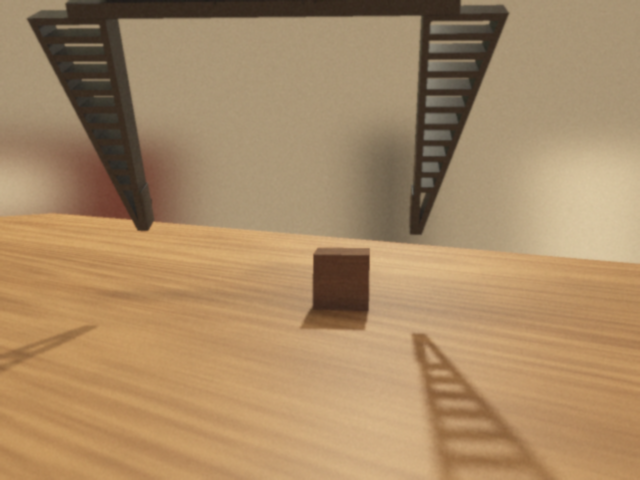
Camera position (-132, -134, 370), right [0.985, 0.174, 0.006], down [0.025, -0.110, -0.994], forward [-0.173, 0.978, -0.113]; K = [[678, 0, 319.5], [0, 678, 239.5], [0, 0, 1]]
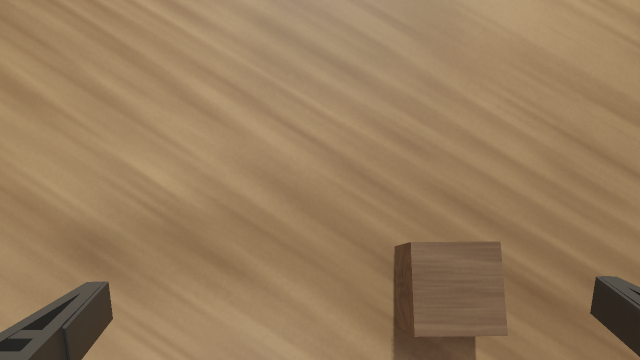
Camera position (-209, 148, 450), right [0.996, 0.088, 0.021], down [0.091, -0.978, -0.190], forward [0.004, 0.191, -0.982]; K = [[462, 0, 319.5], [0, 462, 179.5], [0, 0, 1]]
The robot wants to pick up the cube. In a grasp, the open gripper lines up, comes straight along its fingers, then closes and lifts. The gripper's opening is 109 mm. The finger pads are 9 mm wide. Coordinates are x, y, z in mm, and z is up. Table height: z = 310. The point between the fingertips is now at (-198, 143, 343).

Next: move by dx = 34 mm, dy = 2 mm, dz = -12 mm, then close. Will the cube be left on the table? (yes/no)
no

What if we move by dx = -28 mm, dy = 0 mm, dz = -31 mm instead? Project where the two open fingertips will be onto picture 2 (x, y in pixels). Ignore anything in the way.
(59, 283) and (434, 279)

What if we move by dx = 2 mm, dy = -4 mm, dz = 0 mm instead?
(115, 318) and (600, 312)
